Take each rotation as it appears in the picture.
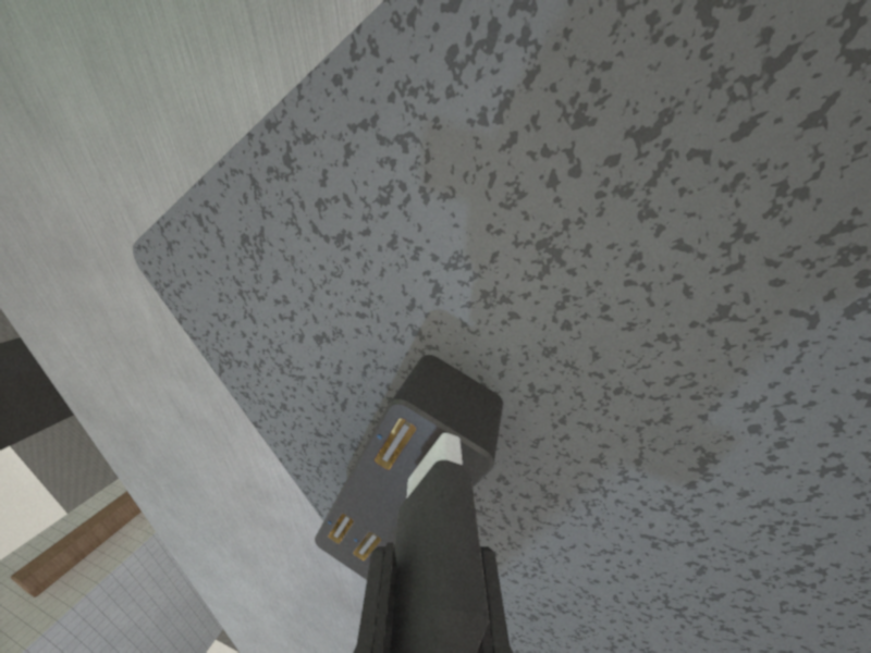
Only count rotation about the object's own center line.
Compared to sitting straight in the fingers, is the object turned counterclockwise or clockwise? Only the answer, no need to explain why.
clockwise

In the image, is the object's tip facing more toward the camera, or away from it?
away
